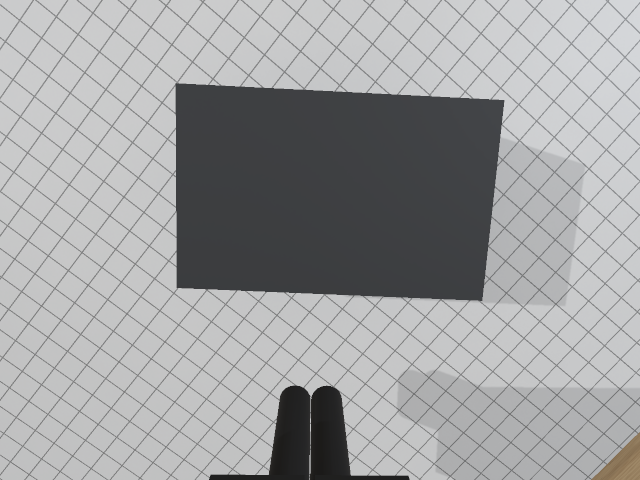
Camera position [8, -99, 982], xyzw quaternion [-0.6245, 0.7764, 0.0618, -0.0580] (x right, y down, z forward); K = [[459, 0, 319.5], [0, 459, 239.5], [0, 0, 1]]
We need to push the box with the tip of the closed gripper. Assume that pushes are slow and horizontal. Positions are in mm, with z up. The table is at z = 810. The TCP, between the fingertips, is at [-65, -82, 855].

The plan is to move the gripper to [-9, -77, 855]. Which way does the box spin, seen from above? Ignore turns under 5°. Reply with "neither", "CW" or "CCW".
CW

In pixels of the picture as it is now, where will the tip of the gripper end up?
[249, 236]

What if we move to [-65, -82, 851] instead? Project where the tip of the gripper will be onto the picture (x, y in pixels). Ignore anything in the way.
[310, 408]

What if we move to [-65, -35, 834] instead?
[181, 409]
